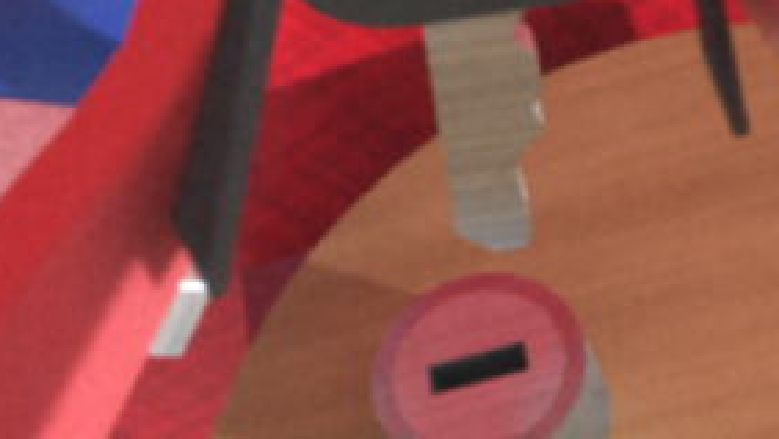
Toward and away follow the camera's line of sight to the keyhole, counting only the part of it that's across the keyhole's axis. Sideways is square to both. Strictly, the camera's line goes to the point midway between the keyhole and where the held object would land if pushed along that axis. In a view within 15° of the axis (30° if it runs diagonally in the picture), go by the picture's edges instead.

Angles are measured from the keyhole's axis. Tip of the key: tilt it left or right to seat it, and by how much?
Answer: Right by 9°

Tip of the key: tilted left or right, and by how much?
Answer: Left by 9°

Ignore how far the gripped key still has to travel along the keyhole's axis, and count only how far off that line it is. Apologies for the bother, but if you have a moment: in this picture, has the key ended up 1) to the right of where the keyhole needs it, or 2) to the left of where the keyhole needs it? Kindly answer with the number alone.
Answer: 1

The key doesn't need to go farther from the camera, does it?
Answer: No, it doesn't.
